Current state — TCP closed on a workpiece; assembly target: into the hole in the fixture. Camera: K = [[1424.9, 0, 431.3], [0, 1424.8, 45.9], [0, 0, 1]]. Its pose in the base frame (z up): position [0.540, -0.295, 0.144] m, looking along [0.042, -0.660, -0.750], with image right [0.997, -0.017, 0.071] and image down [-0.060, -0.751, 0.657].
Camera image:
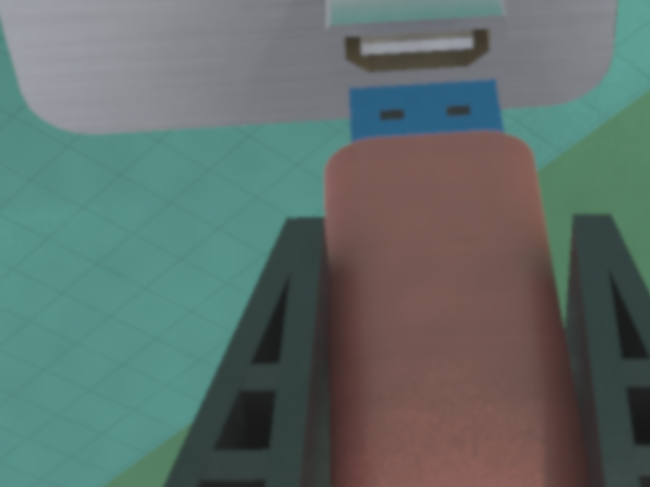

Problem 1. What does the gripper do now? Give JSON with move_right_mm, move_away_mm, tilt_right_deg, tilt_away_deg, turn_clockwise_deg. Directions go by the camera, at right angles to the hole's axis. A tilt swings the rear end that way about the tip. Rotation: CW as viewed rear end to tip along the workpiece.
{"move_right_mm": 0.0, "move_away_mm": 0.0, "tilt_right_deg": 0, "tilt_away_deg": 0, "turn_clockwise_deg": 0}

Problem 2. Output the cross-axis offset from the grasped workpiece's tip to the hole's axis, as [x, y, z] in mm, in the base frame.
[0.0, 0.0, 0.0]

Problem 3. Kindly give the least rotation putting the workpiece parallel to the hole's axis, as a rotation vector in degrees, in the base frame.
[0, 0, 0]

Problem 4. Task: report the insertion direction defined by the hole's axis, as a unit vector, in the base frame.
[0.00, 0.00, -1.00]
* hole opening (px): (417, 51)
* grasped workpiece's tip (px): (422, 98)
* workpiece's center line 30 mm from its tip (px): (447, 355)
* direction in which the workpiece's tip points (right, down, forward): [-0.07, -0.66, 0.75]
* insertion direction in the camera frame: [-0.07, -0.66, 0.75]
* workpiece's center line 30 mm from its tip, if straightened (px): (447, 355)
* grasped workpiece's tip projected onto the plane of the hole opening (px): (418, 51)
